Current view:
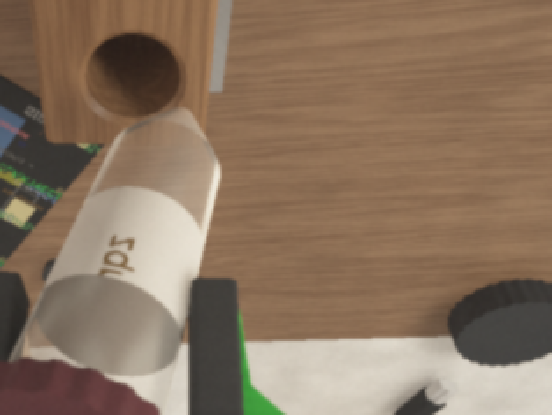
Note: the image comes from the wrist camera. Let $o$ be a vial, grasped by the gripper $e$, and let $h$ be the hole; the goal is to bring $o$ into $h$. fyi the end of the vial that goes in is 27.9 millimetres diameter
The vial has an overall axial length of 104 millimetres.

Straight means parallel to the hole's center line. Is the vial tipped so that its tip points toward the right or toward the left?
Its tip points toward the right.
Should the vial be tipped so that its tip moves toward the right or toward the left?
Its tip should move toward the left.
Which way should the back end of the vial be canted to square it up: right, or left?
It should be canted right.
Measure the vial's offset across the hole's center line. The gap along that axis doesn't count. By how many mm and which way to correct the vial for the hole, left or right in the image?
14.3 mm left
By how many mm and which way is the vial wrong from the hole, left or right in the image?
14.3 mm right
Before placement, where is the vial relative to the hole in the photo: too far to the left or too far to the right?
It's too far to the right.
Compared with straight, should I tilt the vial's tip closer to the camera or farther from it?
Closer to the camera.
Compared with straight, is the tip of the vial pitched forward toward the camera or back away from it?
The tip is pitched back away from the camera.
